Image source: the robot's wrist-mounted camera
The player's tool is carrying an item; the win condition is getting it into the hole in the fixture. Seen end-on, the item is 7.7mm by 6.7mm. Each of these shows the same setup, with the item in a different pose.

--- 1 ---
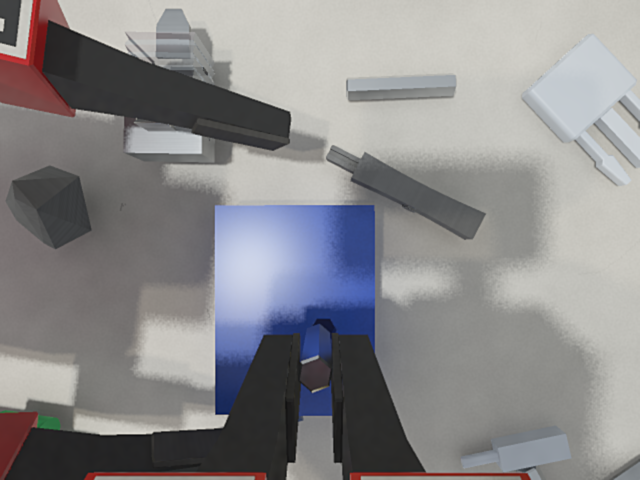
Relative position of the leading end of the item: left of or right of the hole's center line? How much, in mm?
left, 2 mm
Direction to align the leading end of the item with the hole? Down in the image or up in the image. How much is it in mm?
up, 1 mm
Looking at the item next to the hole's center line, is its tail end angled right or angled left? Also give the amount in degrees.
right, 1°
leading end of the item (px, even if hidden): (317, 336)
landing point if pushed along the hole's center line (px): (317, 332)

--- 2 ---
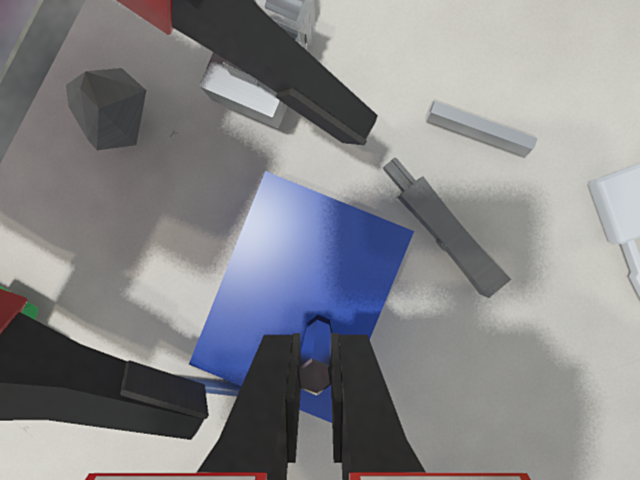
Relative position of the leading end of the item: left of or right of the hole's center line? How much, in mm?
0 mm
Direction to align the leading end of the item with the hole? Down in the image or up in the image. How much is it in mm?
0 mm
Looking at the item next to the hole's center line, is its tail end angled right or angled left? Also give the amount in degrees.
0°
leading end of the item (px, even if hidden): (319, 332)
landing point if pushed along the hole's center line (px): (319, 327)
